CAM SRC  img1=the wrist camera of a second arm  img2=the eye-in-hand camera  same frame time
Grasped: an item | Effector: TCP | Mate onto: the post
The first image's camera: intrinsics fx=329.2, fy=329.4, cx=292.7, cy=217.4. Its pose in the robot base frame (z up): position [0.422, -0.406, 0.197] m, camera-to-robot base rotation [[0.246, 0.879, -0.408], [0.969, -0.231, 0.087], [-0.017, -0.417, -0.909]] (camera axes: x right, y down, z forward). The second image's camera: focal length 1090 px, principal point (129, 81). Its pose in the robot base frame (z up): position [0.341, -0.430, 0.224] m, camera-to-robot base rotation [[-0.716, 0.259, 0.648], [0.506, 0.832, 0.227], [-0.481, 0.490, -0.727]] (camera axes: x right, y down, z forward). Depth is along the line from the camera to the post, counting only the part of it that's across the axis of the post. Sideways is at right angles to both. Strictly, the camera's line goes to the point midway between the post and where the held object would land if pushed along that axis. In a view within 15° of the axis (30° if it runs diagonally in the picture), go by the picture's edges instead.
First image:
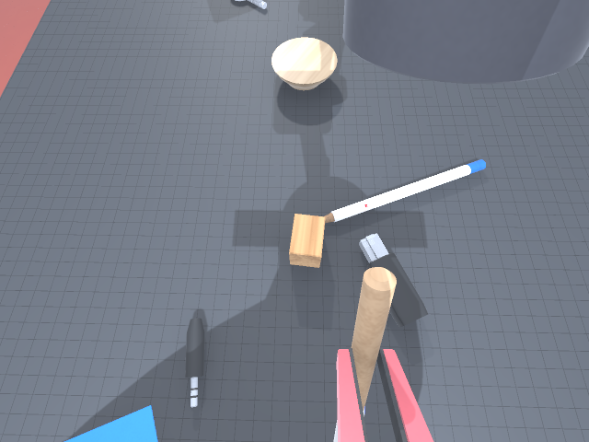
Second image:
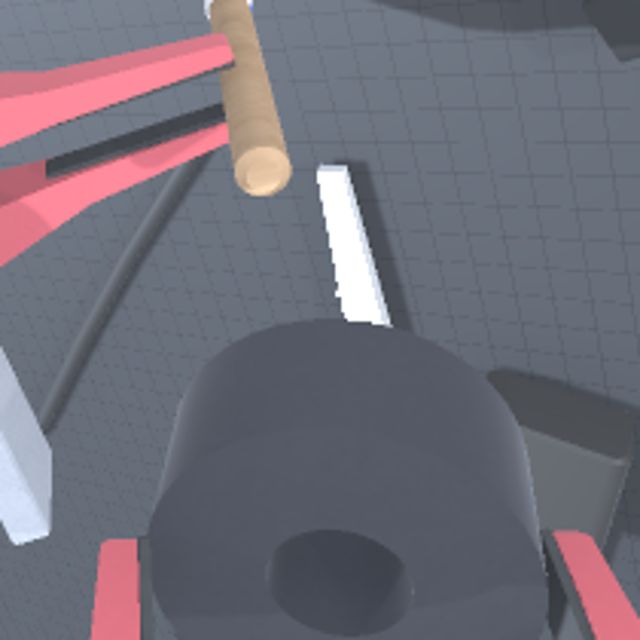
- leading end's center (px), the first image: (453, 35)
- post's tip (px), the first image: (380, 274)
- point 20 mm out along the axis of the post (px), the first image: (400, 180)
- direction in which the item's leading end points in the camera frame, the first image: [0.06, 0.68, 0.73]
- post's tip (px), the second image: (263, 176)
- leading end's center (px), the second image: (344, 459)
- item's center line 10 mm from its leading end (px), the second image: (339, 565)
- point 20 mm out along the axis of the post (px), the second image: (286, 284)
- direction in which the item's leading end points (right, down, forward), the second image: [0.21, -0.42, 0.89]
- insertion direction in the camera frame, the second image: [0.01, -0.41, 0.91]
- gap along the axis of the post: 39 mm
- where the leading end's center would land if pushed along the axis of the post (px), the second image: (283, 197)
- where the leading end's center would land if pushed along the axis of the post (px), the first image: (395, 269)
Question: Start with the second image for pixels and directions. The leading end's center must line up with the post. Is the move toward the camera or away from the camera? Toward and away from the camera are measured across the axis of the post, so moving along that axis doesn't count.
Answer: toward
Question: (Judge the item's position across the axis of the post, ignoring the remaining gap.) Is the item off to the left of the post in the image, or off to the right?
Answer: It's off to the right.
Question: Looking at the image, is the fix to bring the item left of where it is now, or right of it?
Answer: The fix is to bring it left.
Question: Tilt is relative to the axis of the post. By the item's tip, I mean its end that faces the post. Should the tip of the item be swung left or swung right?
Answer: It should be swung left.
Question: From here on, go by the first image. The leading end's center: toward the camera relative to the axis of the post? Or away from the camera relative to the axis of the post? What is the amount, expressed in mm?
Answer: away, 2 mm
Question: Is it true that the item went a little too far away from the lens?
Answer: Yes
